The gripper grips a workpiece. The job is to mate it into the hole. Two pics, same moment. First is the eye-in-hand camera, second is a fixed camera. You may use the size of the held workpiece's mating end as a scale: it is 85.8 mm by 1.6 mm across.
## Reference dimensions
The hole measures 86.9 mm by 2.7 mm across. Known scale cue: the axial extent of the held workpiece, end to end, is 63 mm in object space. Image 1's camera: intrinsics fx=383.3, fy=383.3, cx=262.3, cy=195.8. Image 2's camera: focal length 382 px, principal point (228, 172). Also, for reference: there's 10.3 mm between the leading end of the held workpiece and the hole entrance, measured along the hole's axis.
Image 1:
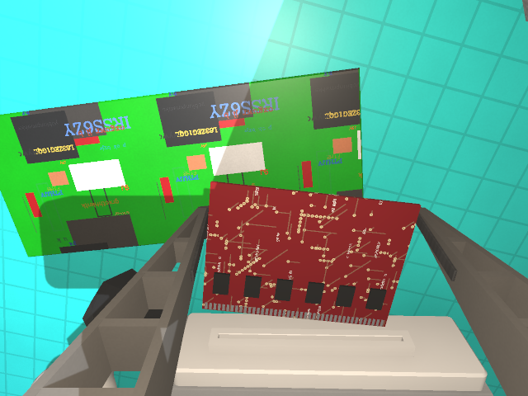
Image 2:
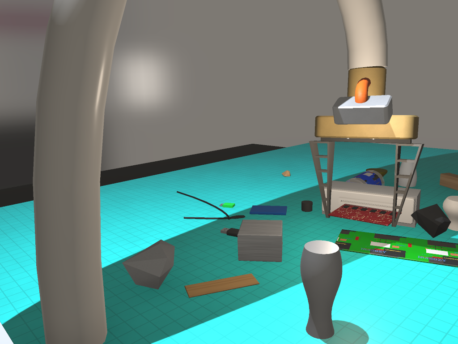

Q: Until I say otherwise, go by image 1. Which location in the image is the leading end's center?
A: (294, 317)

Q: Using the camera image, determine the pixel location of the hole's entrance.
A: (310, 337)

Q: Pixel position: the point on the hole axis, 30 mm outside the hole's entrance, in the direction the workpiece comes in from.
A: (313, 283)

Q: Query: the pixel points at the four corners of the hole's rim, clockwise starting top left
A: (220, 333), (399, 336), (401, 340), (220, 337)

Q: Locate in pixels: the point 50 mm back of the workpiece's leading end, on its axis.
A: (311, 221)

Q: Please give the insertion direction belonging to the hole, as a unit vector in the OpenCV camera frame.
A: [0.00, 0.92, 0.38]

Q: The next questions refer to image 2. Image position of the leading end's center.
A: (372, 208)

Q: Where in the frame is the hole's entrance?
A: (368, 204)

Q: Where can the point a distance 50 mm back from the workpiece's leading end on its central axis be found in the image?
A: (359, 217)

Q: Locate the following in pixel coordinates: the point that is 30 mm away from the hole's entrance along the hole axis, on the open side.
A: (363, 210)

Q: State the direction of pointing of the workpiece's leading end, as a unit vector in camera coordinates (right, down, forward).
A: [0.63, -0.20, 0.75]

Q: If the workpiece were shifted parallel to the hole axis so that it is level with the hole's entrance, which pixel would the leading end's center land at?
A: (373, 206)

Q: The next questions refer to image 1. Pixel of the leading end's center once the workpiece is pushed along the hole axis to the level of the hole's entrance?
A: (293, 334)

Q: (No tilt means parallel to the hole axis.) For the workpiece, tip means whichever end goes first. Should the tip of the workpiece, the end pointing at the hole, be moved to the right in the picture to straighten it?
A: Yes

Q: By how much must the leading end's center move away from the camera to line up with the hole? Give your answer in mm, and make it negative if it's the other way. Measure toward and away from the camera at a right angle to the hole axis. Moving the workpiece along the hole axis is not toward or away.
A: -0.8

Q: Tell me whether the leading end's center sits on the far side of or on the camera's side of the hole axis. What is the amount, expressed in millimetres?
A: Far side, 0.8 mm

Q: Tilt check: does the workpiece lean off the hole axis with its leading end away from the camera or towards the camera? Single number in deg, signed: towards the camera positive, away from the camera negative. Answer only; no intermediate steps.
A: 1
